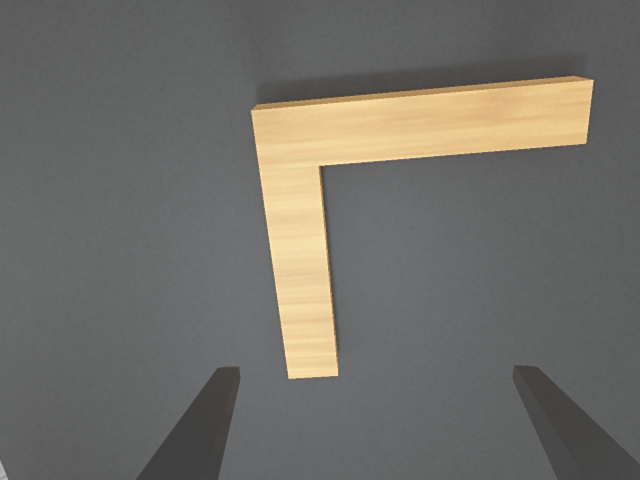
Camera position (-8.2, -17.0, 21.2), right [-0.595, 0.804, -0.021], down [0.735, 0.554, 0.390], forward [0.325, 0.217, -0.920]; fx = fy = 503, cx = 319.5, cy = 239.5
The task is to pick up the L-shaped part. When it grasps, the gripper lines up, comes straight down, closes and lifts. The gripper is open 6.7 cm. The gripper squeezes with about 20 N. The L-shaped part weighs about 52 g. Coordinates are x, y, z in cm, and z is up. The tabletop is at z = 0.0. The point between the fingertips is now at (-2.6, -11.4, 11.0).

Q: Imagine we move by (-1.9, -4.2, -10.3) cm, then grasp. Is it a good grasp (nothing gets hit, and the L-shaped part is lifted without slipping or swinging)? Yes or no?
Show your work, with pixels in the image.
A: Open fingertips: (220, 128) and (386, 126)
Their height above the table: 0.7 cm
Way in: a finger hits the L-shaped part at (389, 125).
Answer: No

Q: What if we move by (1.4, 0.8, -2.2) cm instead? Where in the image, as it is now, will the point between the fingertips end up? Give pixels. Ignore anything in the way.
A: (359, 369)

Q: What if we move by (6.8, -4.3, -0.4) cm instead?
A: (100, 443)

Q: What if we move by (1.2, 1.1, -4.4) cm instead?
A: (367, 328)

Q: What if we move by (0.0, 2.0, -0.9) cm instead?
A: (431, 388)

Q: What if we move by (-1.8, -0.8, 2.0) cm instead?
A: (411, 355)

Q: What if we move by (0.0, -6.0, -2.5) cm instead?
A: (192, 199)
